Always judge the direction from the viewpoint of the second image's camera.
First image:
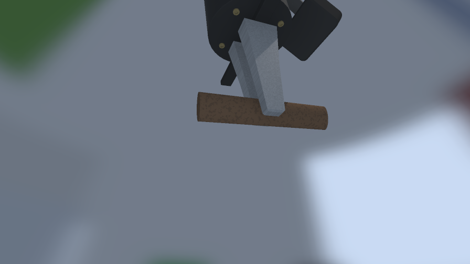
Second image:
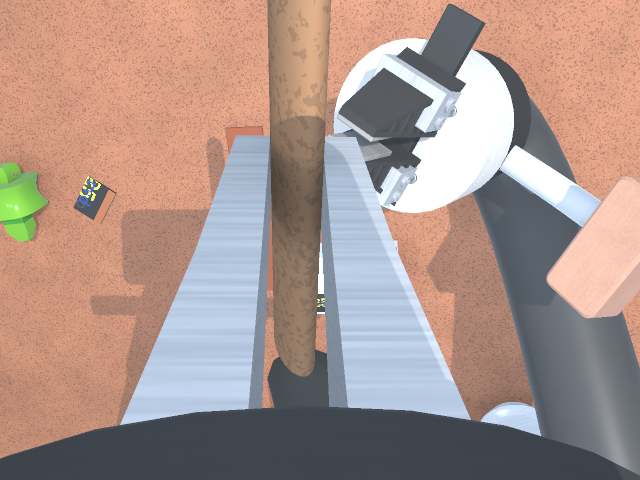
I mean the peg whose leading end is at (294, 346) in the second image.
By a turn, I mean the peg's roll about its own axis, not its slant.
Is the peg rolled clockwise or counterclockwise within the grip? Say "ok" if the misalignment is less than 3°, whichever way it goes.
Counterclockwise

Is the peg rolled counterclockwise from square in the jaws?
Yes
